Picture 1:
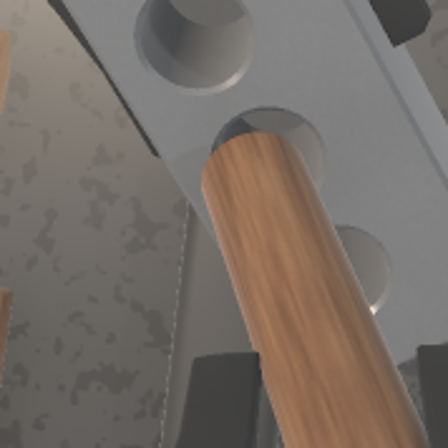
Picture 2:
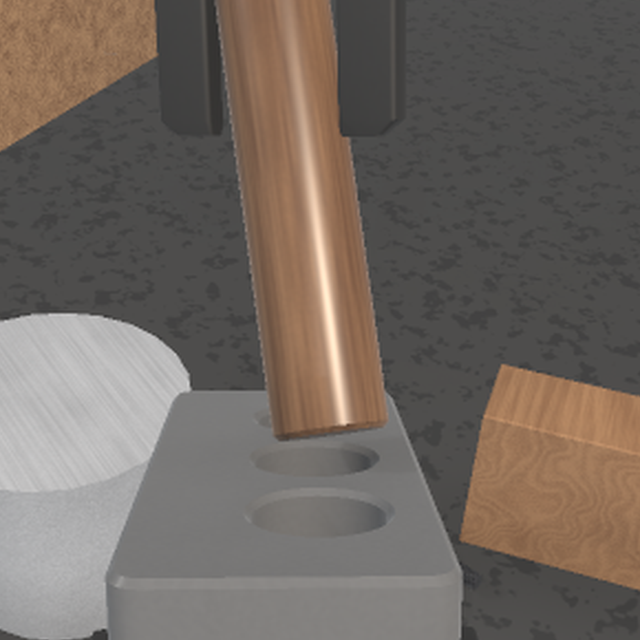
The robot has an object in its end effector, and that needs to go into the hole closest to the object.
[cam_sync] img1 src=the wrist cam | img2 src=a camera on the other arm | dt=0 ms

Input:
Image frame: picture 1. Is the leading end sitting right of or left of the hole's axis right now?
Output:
left
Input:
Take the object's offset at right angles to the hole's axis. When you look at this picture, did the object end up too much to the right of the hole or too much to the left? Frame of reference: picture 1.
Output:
left
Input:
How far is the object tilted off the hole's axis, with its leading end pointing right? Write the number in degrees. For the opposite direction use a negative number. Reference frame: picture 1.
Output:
-16
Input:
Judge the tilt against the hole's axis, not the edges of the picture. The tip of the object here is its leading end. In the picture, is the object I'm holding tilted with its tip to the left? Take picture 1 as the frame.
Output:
Yes
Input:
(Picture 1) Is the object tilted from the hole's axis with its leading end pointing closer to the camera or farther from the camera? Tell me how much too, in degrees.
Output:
closer, 11°
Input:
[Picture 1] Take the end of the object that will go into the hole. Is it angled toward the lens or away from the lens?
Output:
Toward the lens
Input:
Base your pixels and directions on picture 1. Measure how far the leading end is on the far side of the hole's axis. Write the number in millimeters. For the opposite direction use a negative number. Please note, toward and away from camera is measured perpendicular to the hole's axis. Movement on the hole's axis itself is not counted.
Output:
0.8
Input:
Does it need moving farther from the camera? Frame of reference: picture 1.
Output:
No.
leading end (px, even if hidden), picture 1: x=252, y=174
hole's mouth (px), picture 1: x=269, y=161
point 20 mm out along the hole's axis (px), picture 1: x=264, y=221
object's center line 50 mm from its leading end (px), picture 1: x=349, y=425
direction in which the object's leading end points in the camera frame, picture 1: [-0.30, -0.53, 0.79]
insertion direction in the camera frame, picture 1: [-0.05, -0.36, 0.93]
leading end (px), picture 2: x=331, y=434
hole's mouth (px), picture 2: x=313, y=457
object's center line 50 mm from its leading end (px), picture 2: x=279, y=52
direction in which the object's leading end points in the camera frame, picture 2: [0.13, 0.99, -0.08]
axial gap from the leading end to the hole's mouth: 3.3 mm
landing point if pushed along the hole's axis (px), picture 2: x=331, y=458
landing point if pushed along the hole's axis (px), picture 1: x=253, y=165
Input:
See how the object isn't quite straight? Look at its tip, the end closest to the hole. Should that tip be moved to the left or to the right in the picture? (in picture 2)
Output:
Left
